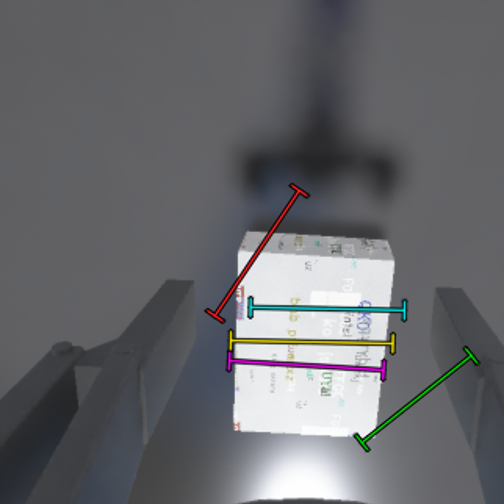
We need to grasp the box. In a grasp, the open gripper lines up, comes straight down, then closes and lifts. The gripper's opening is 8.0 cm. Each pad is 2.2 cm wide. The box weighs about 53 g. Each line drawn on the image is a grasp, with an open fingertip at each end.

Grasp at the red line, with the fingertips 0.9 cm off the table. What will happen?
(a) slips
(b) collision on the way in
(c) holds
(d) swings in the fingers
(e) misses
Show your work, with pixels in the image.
Open fingertips: [215, 315] and [299, 190]
Way in: clear.
The fingers overlap it by 2.2 cm from their tips.
They meet a corner or a slope.
That's too steep for friction to hold.
Answer: a
